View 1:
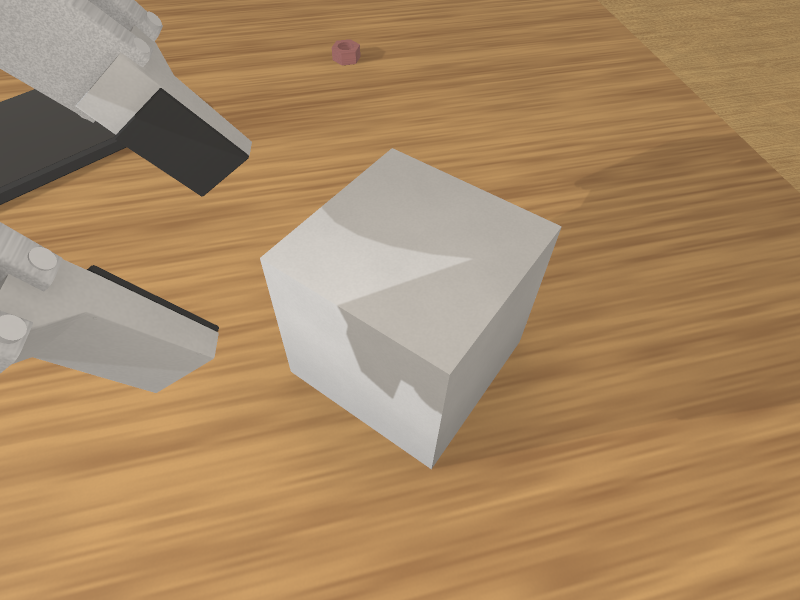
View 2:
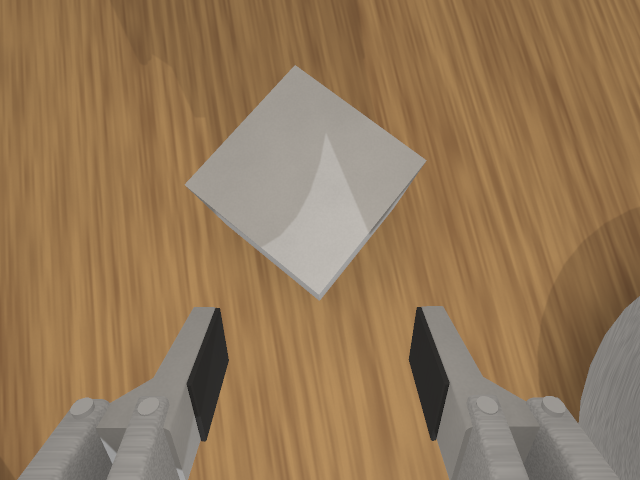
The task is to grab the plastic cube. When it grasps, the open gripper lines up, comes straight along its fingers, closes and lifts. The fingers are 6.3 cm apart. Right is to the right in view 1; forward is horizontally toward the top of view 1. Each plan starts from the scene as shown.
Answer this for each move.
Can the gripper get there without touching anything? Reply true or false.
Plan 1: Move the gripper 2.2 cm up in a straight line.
true
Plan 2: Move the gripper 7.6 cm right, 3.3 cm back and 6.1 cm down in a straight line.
false
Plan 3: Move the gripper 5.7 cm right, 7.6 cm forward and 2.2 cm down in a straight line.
false
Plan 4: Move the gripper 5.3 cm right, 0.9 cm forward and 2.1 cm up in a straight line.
true
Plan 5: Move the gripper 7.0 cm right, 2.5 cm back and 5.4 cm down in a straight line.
false
